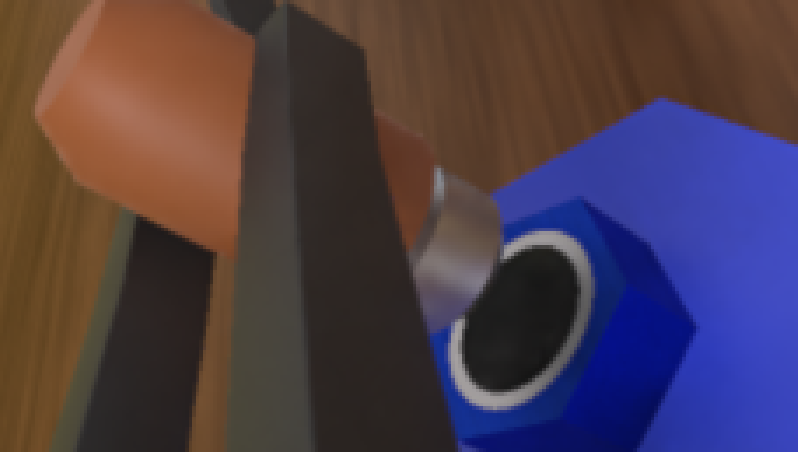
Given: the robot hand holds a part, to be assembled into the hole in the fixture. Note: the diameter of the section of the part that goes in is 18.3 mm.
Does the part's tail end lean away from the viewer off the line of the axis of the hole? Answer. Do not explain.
yes
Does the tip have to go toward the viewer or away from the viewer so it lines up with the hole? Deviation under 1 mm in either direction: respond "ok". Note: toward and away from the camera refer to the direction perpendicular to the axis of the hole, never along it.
toward
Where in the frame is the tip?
(467,272)
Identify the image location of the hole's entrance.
(518,318)
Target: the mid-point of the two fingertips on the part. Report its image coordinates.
(238,126)
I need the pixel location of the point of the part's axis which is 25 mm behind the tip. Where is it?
(293,178)
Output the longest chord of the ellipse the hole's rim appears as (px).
161
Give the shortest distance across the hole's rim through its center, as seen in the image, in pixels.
102
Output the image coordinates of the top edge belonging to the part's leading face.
(492,224)
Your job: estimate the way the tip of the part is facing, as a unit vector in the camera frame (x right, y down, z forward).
[0.80, 0.46, 0.38]
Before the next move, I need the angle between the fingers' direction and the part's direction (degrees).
88
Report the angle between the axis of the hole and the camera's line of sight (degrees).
50
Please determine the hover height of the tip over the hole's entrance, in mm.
6.0
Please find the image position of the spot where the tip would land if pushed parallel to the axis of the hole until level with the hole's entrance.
(502,291)
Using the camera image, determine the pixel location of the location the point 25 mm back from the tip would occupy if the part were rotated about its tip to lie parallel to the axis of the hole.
(304,178)
